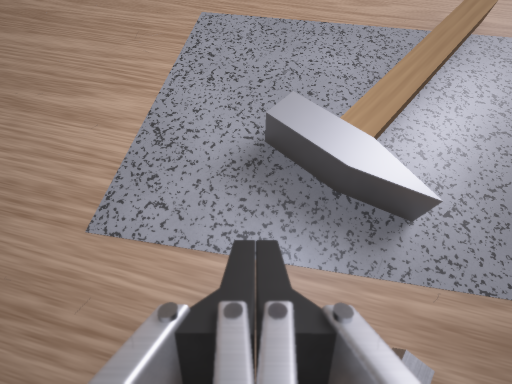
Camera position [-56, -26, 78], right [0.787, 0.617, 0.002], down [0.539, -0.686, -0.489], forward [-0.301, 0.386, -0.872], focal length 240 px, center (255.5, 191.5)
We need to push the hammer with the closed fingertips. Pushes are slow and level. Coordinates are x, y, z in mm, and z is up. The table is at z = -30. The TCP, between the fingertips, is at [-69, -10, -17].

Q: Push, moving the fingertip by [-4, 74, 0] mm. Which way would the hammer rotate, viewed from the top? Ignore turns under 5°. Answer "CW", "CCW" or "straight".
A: straight
